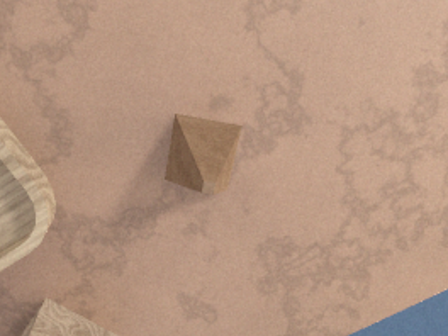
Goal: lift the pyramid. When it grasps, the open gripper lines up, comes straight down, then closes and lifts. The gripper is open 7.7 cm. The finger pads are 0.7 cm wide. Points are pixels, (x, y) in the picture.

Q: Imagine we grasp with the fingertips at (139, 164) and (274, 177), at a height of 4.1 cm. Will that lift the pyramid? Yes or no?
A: Yes
